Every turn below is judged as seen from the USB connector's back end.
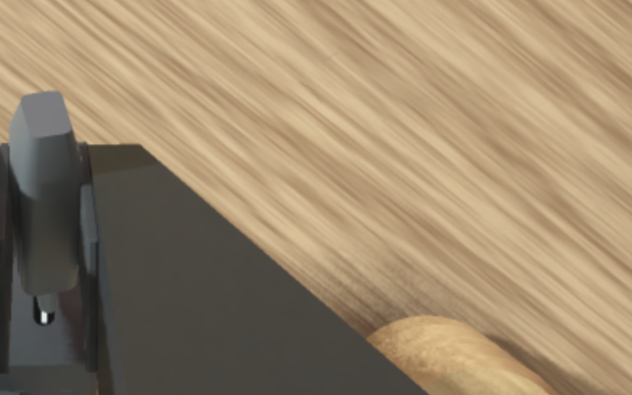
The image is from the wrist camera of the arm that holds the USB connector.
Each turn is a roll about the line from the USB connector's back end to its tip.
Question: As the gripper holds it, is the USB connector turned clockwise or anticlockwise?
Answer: anticlockwise
